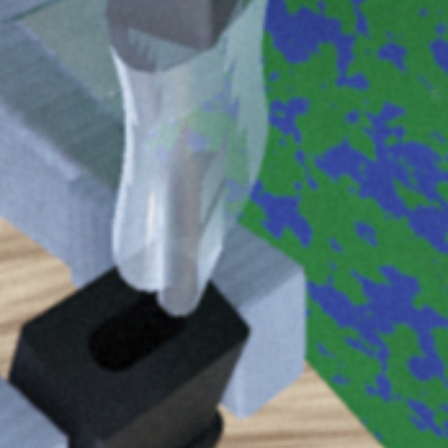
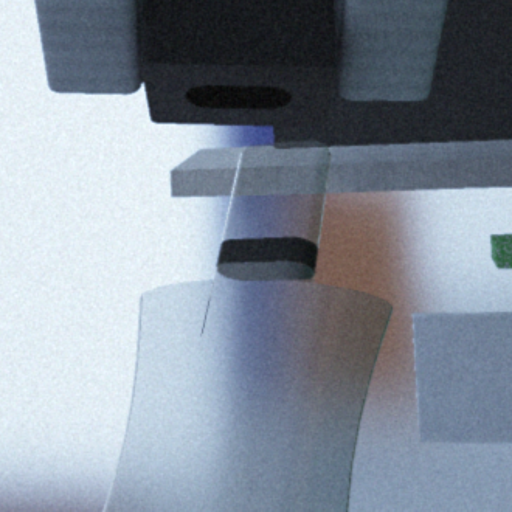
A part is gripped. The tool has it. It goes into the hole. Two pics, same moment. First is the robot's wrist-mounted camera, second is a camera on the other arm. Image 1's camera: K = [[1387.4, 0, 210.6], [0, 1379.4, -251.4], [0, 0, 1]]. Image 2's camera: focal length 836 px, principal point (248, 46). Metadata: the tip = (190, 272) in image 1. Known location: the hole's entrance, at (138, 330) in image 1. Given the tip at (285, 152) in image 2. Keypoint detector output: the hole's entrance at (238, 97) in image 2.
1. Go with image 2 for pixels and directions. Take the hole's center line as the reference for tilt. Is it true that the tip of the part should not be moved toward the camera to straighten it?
No
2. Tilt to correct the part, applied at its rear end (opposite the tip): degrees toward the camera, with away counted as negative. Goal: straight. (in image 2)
-7°
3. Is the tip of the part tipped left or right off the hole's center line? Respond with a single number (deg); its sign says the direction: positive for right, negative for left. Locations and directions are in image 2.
+10
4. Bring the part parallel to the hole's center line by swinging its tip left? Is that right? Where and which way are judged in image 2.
Yes
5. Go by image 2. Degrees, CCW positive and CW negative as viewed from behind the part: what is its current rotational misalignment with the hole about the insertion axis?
27°
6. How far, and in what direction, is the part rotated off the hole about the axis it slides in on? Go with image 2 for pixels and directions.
27 degrees counterclockwise
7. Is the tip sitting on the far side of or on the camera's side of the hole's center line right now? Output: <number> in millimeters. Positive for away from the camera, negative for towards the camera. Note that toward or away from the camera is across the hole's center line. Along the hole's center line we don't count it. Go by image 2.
0
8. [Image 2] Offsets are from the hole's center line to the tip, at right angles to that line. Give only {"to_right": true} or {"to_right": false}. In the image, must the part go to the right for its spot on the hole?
{"to_right": false}
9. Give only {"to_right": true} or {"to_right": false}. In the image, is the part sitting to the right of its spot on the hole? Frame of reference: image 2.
{"to_right": true}
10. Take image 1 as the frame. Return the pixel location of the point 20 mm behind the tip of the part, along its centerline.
(194, 135)
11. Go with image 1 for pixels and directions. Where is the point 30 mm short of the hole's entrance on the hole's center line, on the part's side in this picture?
(213, 122)
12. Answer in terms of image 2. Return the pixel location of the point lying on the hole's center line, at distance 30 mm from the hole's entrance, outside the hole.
(231, 429)
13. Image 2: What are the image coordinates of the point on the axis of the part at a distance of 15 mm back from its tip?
(258, 302)
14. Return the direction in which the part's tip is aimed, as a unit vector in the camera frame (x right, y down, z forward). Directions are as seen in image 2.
[0.18, -0.78, 0.61]
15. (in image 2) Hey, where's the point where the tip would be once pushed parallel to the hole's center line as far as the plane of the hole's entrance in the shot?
(285, 99)
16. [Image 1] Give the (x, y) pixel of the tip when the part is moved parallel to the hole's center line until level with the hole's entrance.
(177, 306)
